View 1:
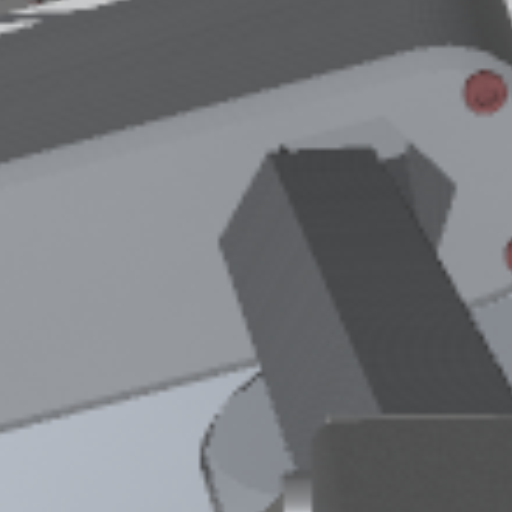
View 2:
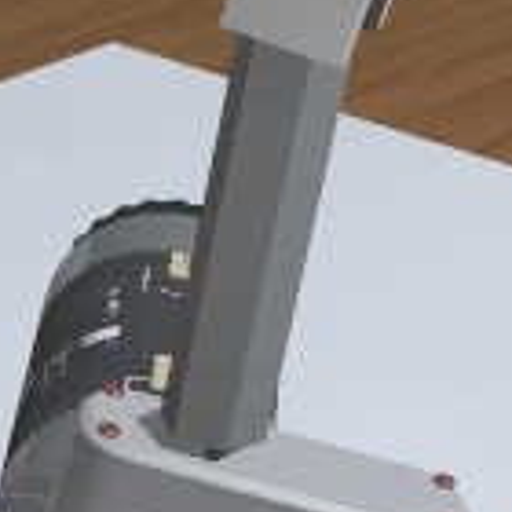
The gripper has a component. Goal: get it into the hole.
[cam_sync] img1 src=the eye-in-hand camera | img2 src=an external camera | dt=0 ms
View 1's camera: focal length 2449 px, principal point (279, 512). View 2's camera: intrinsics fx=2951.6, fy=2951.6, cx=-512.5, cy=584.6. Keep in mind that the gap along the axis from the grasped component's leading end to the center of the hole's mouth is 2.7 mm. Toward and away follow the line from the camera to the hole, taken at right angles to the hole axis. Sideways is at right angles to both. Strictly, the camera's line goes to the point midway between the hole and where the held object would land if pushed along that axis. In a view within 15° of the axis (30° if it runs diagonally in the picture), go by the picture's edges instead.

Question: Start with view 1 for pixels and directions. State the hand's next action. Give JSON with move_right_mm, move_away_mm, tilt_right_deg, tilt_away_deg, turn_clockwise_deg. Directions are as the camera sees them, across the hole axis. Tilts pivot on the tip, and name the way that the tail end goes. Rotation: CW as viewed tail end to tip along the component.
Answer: {"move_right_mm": 3.9, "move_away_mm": -1.0, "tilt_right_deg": -7, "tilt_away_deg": 1, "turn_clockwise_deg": -15}

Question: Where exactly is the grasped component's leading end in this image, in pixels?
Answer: (320, 235)

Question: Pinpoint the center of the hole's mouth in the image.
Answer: (355, 213)

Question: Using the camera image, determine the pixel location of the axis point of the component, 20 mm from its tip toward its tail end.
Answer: (352, 305)

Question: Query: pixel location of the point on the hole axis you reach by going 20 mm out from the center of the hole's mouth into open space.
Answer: (365, 287)

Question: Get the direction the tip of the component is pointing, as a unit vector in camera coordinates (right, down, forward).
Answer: [-0.14, -0.43, 0.89]

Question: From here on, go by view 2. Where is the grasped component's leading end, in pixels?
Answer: (212, 426)

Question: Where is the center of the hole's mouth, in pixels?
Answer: (188, 433)

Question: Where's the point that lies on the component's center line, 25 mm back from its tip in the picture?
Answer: (237, 312)

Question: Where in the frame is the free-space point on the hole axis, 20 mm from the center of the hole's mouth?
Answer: (220, 345)

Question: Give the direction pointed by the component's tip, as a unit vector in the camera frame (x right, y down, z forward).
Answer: [-0.07, 0.86, 0.51]

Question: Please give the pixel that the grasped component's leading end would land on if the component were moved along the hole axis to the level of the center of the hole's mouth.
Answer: (208, 438)

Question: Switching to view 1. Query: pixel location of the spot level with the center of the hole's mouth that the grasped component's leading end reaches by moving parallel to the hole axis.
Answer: (319, 225)
